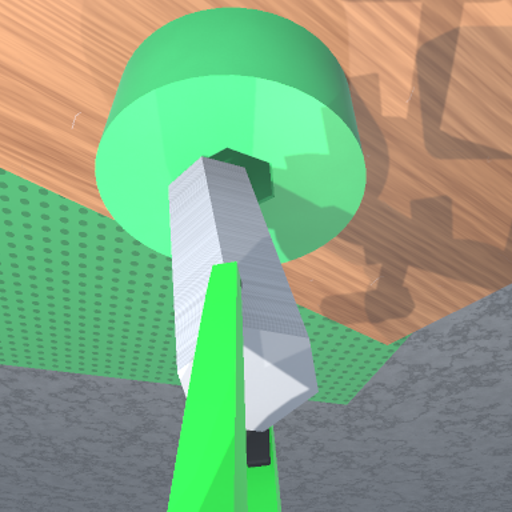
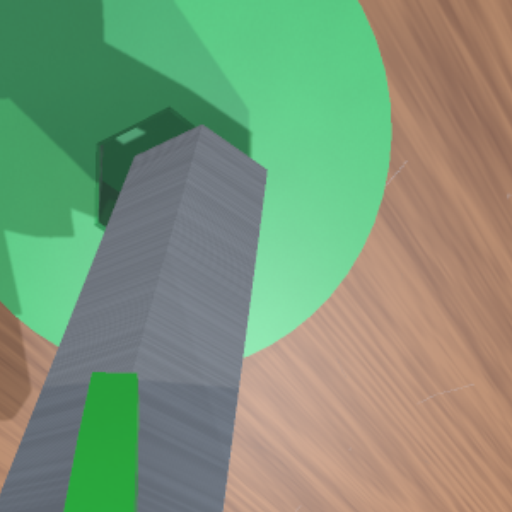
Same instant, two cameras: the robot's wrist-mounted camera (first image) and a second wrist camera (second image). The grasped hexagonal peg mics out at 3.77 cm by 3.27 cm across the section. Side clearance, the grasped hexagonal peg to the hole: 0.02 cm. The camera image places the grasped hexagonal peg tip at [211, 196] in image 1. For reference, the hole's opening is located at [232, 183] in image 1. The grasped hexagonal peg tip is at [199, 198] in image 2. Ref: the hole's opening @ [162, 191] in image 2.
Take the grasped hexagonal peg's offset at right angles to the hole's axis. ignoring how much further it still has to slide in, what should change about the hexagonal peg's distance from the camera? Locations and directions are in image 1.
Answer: make it closer
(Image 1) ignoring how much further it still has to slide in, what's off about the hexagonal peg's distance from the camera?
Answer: it's too far
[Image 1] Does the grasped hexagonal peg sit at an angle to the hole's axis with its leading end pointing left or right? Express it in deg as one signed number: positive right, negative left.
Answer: -8
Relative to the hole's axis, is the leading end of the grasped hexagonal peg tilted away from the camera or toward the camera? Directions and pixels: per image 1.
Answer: away
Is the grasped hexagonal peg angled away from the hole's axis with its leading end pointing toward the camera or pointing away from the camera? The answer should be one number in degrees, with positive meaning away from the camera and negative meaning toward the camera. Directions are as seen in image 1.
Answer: 20
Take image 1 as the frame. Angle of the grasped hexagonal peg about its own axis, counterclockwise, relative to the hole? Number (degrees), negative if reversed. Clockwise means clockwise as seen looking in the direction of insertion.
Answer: 4
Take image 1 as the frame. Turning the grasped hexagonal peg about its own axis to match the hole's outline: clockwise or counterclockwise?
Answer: clockwise
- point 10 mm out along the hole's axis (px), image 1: [231, 199]
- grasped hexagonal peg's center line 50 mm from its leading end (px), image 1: [225, 262]
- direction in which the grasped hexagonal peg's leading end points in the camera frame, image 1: [-0.15, -0.44, 0.88]
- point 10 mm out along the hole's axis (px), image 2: [165, 202]
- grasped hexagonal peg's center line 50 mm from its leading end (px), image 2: [166, 329]
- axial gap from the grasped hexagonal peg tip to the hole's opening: 6.5 mm
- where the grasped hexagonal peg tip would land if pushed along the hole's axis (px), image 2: [196, 191]
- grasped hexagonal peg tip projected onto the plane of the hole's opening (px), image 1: [212, 185]
